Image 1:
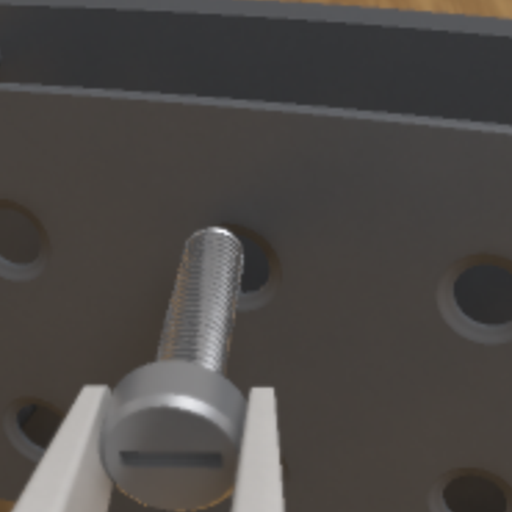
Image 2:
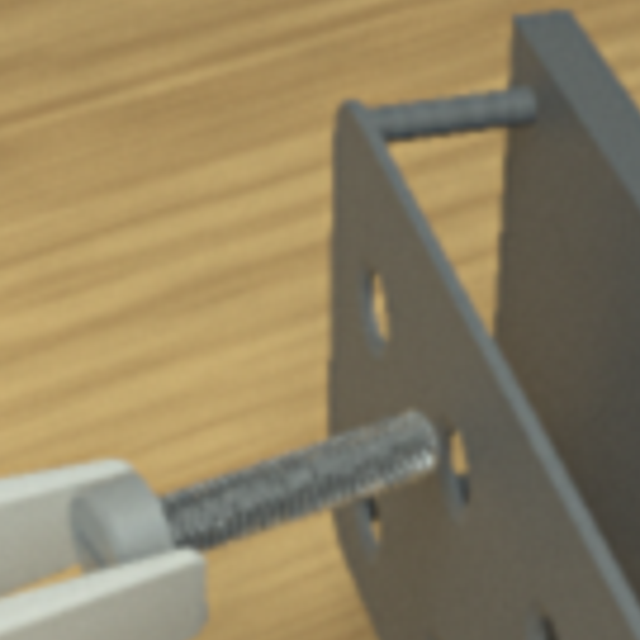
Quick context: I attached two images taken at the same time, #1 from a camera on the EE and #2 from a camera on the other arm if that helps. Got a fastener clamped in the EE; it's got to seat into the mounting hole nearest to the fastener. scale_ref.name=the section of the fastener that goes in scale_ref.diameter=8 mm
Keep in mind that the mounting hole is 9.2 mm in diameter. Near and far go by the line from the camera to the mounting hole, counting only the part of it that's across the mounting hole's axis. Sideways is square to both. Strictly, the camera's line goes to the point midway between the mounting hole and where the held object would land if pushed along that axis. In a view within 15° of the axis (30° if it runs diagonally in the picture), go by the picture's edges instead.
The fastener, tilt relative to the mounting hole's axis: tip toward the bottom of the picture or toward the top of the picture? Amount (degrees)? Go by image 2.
9 degrees up
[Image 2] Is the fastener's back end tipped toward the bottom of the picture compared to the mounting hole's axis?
Yes
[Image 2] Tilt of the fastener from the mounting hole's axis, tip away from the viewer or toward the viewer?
Away
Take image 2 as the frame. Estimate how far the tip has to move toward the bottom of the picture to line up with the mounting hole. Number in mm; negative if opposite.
4
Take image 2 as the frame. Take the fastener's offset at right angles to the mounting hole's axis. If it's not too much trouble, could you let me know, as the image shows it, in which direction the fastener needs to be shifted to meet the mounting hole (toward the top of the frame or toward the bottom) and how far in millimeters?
Toward the bottom of the frame, 4 mm
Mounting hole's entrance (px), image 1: (234, 267)
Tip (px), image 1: (214, 253)
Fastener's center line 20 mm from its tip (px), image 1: (195, 340)
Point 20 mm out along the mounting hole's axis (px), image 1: (179, 349)
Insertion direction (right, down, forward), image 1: [0.28, -0.52, 0.81]
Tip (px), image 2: (423, 442)
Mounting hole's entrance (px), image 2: (451, 470)
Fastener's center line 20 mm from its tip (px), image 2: (269, 495)
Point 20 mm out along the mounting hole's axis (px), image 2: (283, 497)
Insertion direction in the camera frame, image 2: [0.97, -0.14, 0.19]
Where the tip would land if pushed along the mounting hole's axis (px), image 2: (449, 438)
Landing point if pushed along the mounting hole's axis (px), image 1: (221, 242)
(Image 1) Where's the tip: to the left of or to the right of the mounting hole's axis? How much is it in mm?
3 mm left
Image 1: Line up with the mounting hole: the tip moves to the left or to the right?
Right
